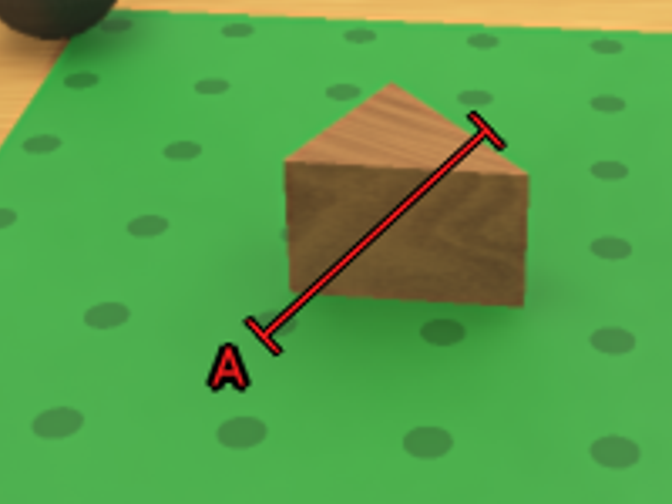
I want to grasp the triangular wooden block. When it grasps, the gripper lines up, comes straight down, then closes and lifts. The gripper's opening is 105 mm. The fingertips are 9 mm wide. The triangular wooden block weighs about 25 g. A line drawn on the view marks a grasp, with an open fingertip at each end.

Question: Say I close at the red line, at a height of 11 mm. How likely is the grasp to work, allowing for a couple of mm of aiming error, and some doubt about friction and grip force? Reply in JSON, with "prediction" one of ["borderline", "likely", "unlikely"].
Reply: {"prediction": "likely"}
